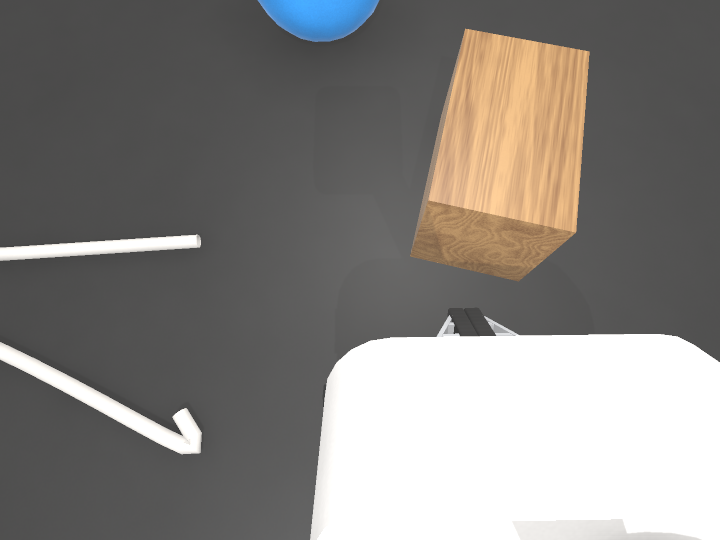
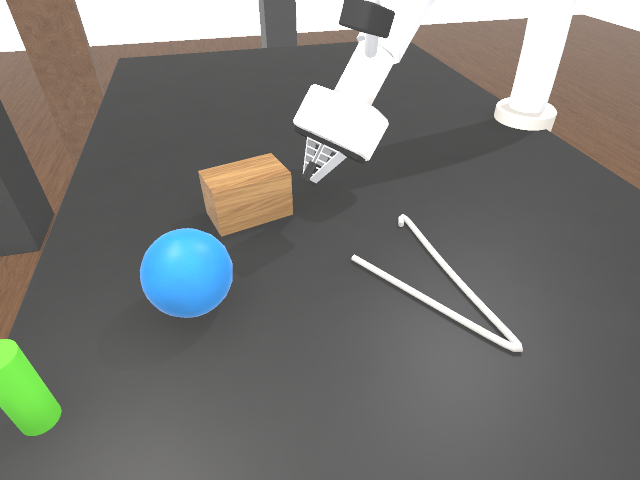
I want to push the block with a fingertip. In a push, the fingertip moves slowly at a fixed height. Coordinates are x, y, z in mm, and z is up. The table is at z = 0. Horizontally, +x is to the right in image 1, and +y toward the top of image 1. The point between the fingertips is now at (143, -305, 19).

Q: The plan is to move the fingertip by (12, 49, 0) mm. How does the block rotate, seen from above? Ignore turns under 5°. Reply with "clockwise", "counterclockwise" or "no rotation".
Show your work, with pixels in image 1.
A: The push goes from (461, 325) to (479, 216).
In image 1, it goes mostly up.
The center of mass is at (493, 161). Projected to the push's height, it's at (488, 170).
The push's line passes through the center of mass.
Pushing up, through the center of mass, slides it with almost no turn.
Answer: no rotation
